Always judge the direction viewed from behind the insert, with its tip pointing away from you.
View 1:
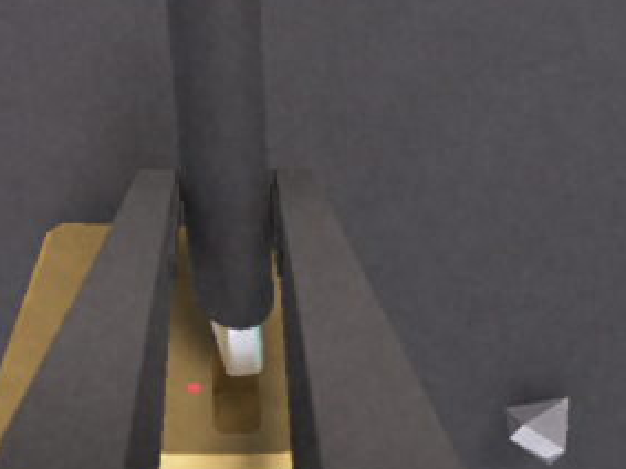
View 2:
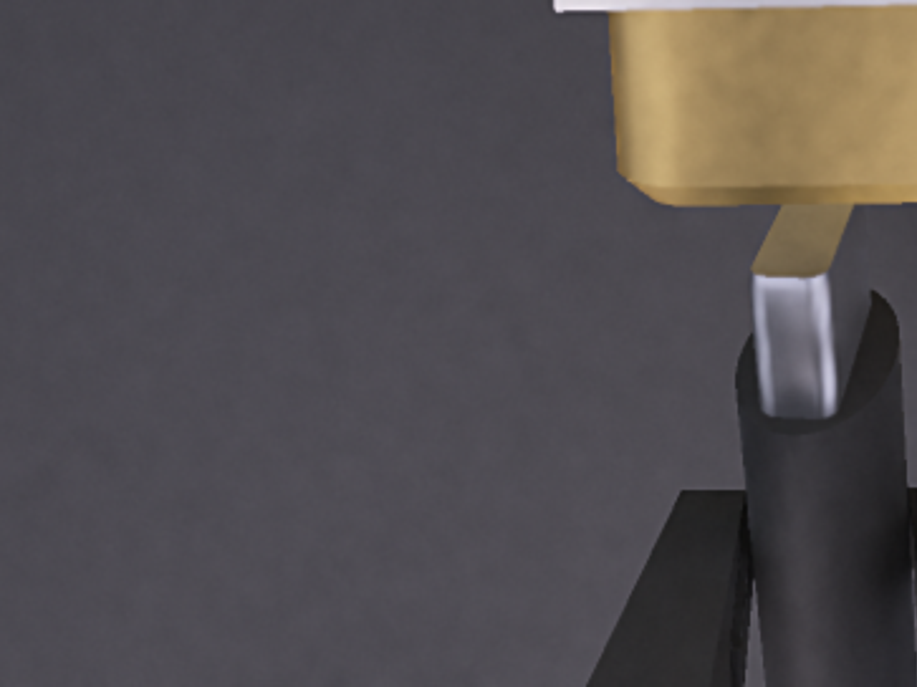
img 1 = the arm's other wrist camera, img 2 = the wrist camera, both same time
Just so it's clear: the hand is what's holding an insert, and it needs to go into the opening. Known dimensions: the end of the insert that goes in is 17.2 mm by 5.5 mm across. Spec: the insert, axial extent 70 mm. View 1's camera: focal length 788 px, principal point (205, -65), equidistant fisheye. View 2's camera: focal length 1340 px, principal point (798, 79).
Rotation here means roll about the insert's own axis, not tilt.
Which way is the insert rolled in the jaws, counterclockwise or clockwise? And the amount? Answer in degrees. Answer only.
11° counterclockwise

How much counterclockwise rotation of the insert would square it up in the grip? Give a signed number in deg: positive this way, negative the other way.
-11
